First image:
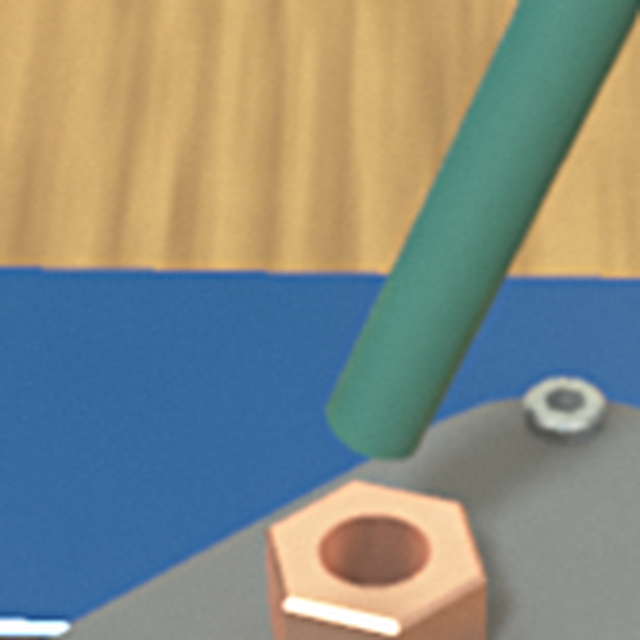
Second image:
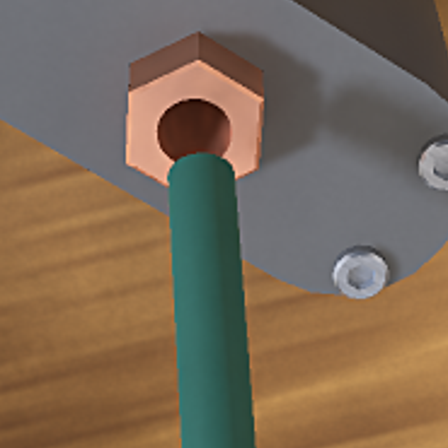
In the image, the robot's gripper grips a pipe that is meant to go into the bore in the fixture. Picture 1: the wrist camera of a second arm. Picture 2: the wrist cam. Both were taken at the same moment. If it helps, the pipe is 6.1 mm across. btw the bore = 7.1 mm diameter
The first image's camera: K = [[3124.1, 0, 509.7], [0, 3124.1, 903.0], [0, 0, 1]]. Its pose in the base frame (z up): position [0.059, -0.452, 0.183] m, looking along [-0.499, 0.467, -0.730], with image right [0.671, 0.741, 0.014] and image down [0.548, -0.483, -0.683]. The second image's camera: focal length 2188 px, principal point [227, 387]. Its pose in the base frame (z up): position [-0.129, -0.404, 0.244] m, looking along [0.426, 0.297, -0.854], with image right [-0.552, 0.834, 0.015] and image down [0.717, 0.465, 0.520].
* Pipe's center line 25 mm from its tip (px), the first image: [532, 102]
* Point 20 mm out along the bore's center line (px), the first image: [368, 285]

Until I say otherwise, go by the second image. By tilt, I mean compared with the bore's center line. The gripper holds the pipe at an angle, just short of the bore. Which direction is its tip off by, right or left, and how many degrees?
Left, 2 degrees

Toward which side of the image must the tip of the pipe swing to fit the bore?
Right
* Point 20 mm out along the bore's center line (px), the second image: [194, 229]

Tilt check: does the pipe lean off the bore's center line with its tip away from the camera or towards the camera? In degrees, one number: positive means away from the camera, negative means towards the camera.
-21

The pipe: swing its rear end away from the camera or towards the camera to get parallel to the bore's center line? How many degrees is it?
Towards, 21 degrees
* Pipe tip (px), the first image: [373, 424]
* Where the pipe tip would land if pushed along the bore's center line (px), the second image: [200, 132]
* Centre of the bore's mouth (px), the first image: [374, 550]
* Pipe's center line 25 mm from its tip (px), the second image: [215, 395]
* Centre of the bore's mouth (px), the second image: [194, 133]

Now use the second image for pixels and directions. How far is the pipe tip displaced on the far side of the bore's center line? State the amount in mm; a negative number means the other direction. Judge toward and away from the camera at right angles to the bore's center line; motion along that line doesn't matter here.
0.0
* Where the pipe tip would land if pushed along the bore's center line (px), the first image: [376, 544]
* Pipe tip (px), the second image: [201, 176]
